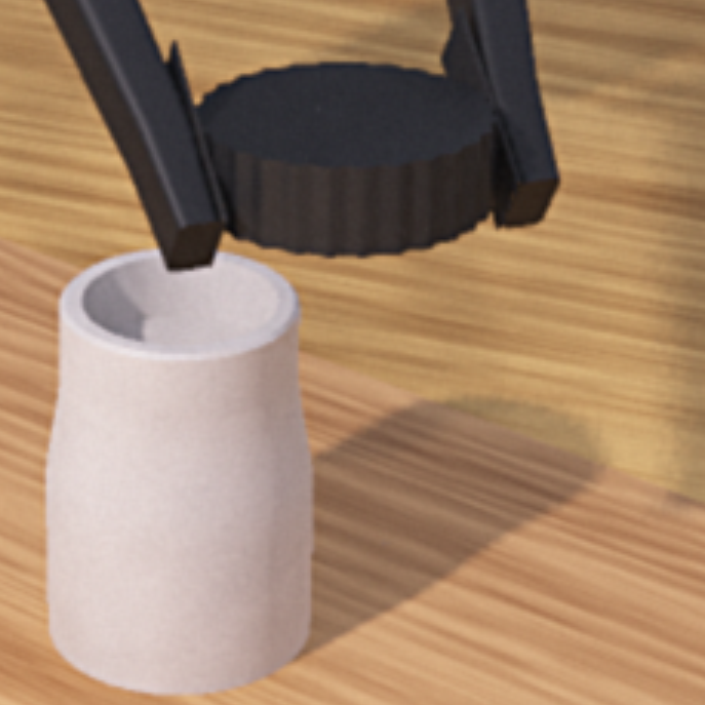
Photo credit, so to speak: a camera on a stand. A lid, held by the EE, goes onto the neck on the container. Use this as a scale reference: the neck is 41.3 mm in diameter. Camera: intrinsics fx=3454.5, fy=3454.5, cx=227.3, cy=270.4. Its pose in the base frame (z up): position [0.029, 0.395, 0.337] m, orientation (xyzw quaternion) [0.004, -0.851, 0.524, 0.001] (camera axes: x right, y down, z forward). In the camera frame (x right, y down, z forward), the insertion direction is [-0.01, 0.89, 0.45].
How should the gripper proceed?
Tilt the lid's tail end 3° to the near side, pivoting on its lower end. Shift the lid 27.0 mm left and 31.5 mm to the far side. Then slide it straight on.

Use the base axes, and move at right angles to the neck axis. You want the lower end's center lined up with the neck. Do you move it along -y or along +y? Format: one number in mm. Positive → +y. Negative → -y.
-31.7

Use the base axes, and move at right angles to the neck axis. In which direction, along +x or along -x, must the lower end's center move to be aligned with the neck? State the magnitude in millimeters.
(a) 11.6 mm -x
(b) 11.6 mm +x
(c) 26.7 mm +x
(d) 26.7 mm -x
c

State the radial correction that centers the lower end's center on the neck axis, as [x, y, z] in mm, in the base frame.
[26.7, -31.7, 0.0]

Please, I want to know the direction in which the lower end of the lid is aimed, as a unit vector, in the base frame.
[-0.01, 0.06, -1.00]

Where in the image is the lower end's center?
(344, 199)

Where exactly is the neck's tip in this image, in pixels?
(179, 299)

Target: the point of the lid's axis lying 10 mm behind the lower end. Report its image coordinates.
(344, 140)

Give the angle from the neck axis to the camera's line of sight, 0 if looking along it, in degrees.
63°

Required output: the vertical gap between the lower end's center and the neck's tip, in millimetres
34.5 mm

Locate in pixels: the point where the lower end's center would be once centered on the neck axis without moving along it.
(179, 116)

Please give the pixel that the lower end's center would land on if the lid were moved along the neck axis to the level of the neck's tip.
(339, 389)
